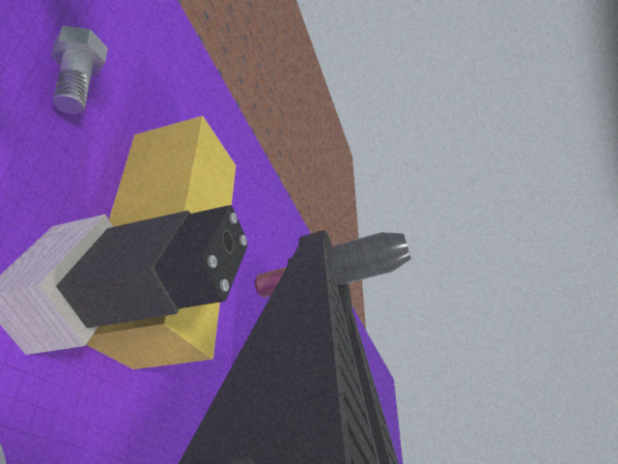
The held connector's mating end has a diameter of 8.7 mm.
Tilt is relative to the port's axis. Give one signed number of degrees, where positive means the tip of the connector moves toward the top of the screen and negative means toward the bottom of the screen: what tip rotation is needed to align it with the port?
5
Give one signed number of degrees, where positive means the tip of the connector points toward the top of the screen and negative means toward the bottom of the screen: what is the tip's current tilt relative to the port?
-5
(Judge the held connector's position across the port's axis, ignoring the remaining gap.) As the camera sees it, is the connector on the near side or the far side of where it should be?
the near side
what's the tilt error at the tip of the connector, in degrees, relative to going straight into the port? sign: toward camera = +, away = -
+3°
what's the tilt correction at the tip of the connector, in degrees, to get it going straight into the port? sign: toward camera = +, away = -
-3°
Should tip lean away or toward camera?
away
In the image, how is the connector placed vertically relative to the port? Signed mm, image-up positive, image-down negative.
-19.7 mm
